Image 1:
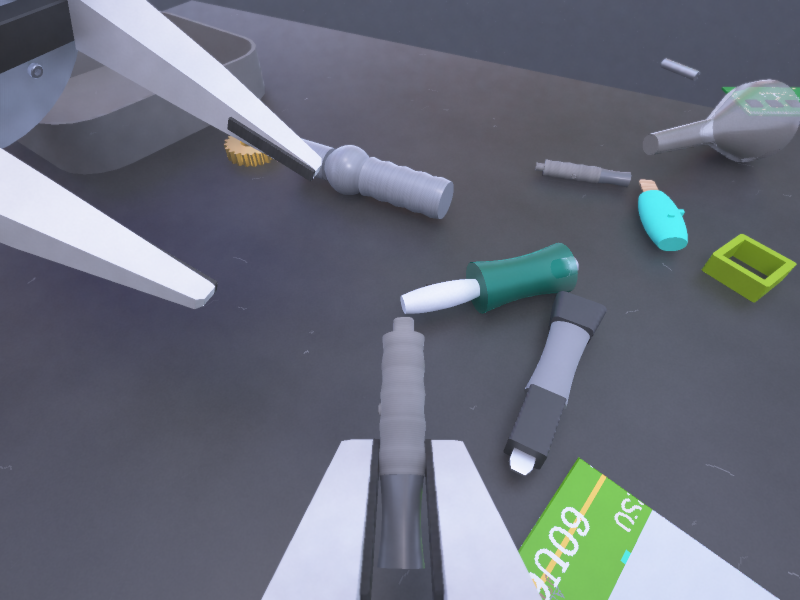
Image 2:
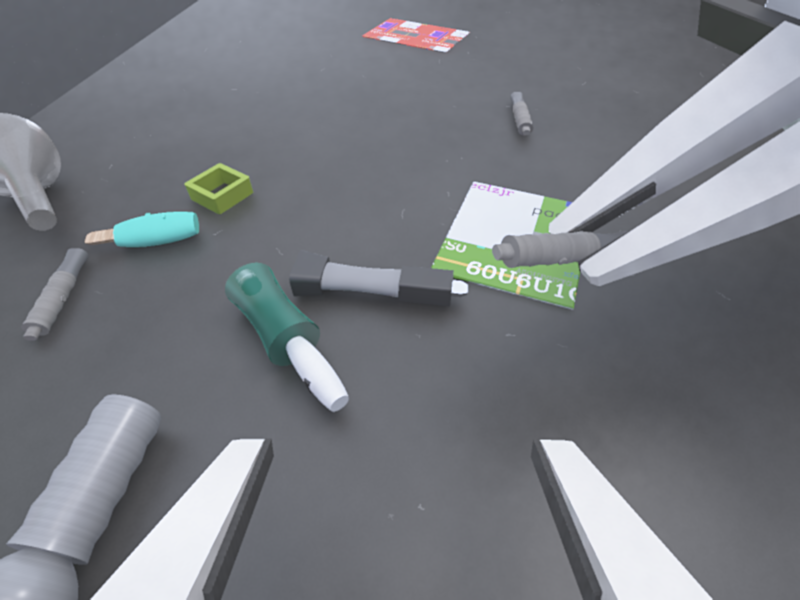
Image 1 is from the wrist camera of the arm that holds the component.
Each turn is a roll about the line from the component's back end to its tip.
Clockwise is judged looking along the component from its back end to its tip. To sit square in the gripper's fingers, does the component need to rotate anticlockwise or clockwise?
clockwise
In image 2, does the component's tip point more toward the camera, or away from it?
toward
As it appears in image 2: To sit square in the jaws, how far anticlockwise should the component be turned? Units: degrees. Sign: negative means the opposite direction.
12.3
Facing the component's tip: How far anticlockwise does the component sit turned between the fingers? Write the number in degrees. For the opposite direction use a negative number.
-12.3
